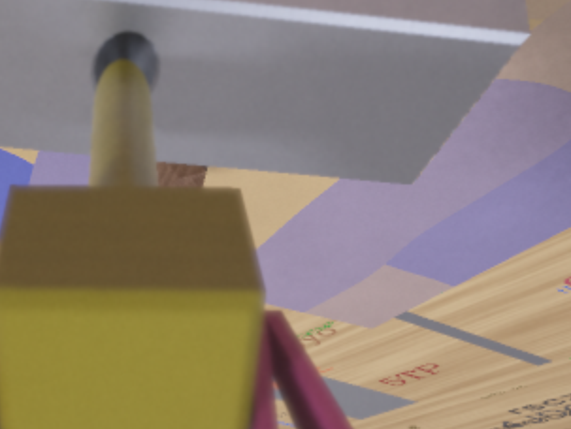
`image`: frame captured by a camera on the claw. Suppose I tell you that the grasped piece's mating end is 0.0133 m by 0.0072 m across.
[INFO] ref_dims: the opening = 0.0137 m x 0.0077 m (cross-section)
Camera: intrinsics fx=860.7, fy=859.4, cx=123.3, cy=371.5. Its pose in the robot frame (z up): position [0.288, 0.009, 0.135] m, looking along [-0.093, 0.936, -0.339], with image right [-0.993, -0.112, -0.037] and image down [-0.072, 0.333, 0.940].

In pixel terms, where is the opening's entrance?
(125, 72)
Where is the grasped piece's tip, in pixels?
(122, 113)
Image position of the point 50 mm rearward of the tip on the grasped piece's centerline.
(123, 351)
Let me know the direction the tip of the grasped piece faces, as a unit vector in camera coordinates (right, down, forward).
[0.00, -0.61, 0.79]
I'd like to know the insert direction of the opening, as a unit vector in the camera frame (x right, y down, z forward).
[0.04, -0.94, 0.34]
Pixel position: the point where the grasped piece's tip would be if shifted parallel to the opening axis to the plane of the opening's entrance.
(124, 80)
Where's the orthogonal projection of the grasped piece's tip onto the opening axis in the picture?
(123, 105)
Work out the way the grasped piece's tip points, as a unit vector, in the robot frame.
[-0.03, 0.54, -0.84]
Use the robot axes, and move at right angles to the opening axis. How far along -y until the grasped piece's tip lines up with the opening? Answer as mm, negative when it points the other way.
1.6
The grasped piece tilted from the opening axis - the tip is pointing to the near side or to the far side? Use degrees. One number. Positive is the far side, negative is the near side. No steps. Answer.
32
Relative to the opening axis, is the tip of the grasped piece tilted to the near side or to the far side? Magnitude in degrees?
far side, 32°
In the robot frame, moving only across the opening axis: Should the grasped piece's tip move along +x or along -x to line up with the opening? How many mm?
0.0 mm
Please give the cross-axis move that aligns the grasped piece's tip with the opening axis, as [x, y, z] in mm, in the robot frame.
[0.0, -1.6, 0.0]
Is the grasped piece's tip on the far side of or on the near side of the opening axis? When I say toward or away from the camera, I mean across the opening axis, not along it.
far side
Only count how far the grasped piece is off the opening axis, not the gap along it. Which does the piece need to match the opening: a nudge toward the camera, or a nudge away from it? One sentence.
It needs a nudge toward the camera.
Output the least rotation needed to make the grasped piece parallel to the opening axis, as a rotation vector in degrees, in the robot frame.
[-32, -2, 0]
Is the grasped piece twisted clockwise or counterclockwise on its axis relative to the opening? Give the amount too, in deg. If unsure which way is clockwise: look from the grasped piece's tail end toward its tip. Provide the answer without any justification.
counterclockwise, 6°
